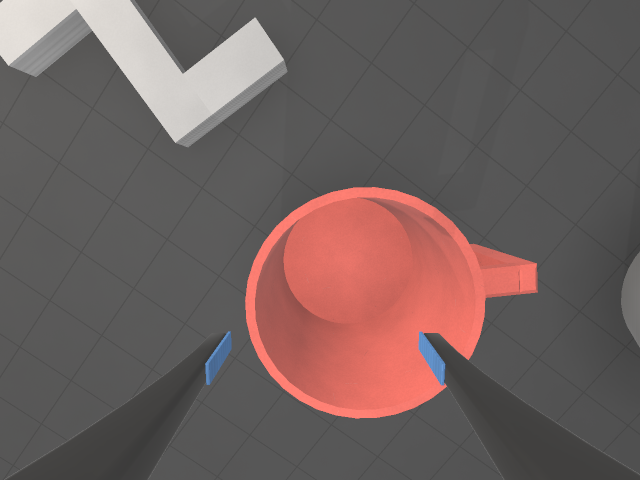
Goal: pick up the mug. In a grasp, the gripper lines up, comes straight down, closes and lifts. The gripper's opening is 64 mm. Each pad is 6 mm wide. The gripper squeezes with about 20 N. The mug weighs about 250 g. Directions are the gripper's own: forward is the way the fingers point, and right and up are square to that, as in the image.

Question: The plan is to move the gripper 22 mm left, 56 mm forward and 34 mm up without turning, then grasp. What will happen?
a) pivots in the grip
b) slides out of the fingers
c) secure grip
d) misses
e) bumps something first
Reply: c
